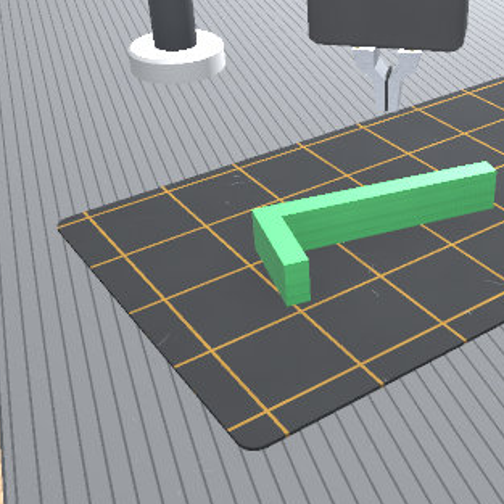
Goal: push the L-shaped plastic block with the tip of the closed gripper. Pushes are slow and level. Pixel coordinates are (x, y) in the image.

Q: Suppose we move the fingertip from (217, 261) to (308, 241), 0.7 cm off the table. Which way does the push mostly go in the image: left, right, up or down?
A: right

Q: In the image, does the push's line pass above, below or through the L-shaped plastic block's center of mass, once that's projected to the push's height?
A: Through it

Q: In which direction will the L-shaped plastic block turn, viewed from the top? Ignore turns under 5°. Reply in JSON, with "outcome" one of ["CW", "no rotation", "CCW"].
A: {"outcome": "no rotation"}
